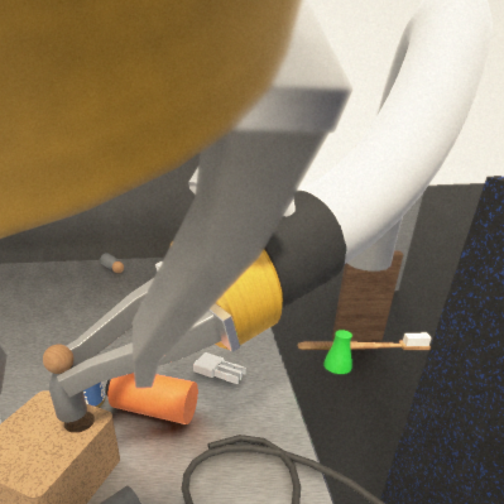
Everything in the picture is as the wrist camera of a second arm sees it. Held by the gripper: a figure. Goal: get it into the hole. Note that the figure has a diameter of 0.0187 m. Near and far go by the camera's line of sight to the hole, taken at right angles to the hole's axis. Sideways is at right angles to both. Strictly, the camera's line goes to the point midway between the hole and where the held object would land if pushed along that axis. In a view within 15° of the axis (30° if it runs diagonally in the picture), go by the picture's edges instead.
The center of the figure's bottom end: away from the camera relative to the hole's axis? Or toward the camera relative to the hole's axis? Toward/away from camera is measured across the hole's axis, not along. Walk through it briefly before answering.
Lower end at [71, 412], hole at [79, 421]
Gap along the axis ≈ 13.5 mm
Pushed straight in, it lands at [75, 427]
Its miss has a component of 4.9 px toward the camera
Scale that way ≈ 1.05 px/mm
Offset = 4.9 / 1.05 = 4.7 mm
Final answer: Toward
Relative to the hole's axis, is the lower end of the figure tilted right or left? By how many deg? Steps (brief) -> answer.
Lower end at [71, 412]
30 mm back along its center line: [62, 373]
If it were straight, that would be at [62, 373]
The difference has a component of 0.0 px left
At about 1.82 px/mm, that's 0.0 / 1.82 = 0.0 mm
Its top leans asin(0.0 / 30) = 0° that way
Final answer: 0°
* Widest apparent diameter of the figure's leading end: 30 px
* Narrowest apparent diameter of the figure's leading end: 18 px
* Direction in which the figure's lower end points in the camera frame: [0.03, 0.85, 0.52]
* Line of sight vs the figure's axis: 50°
